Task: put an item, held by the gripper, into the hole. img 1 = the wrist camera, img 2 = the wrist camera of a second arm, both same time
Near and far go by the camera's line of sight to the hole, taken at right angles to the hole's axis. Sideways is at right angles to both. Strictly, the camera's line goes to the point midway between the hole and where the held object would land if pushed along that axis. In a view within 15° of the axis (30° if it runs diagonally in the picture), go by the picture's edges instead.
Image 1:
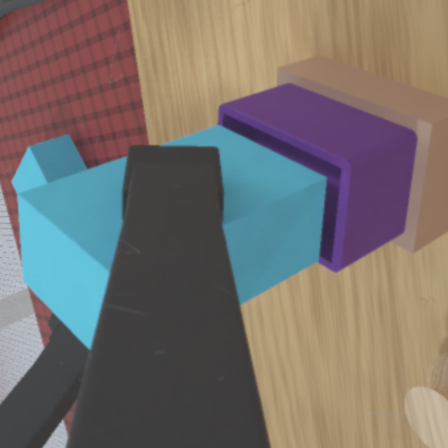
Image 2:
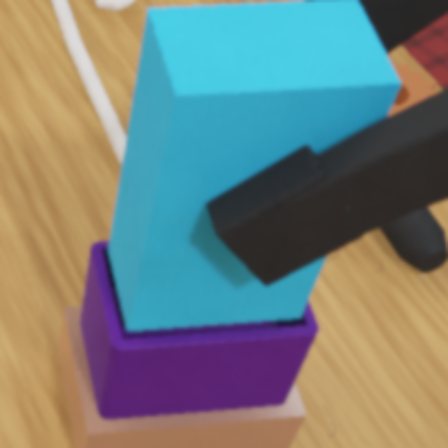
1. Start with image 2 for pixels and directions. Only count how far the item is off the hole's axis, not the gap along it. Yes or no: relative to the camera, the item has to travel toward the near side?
No

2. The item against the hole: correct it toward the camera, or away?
away
